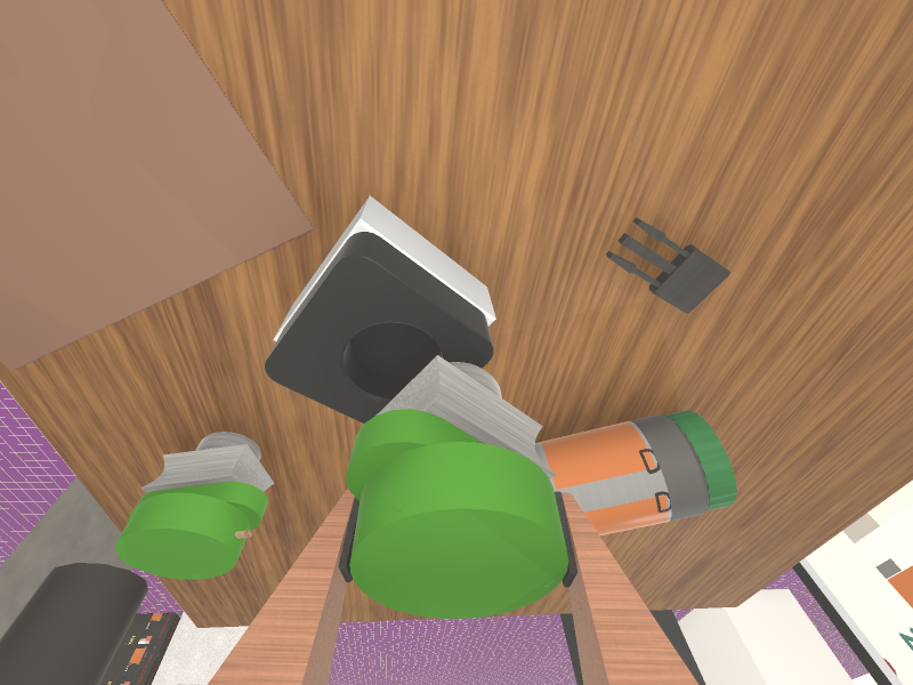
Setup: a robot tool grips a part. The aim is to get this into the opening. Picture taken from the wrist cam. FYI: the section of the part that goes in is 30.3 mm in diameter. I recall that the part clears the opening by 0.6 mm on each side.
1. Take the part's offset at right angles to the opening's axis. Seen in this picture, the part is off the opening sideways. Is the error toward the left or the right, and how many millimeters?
Toward the right, 20 mm
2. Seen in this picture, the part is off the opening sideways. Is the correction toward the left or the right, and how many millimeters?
Toward the left, 20 mm
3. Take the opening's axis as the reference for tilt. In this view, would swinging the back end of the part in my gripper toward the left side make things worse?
Yes
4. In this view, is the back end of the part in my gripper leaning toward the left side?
Yes
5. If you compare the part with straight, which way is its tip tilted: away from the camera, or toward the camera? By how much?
Away from the camera, 3 degrees
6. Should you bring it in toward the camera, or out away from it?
In toward the camera
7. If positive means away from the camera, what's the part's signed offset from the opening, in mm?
+10 mm
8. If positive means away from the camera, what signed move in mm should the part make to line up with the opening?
-10 mm
